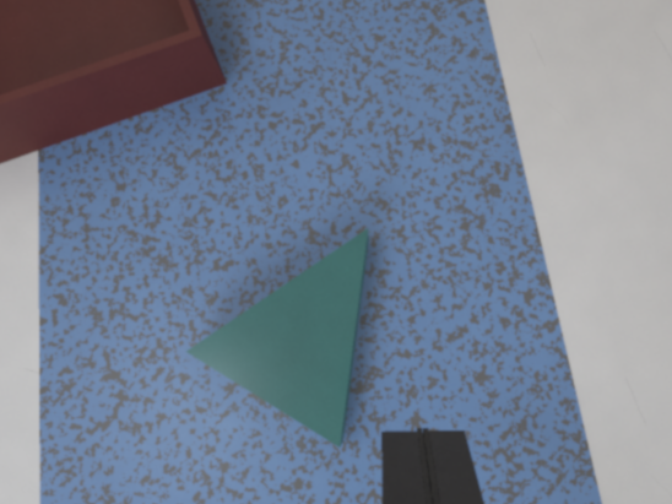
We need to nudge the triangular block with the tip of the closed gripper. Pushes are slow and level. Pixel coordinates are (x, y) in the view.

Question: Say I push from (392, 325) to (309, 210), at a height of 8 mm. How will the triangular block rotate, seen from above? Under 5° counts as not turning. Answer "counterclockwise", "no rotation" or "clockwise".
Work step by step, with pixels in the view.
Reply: In the view, it goes mostly up.
The center of mass is at (301, 340).
The push's line passes right of the center of mass.
Pushing up, right of the center of mass, turns it counterclockwise.
Answer: counterclockwise
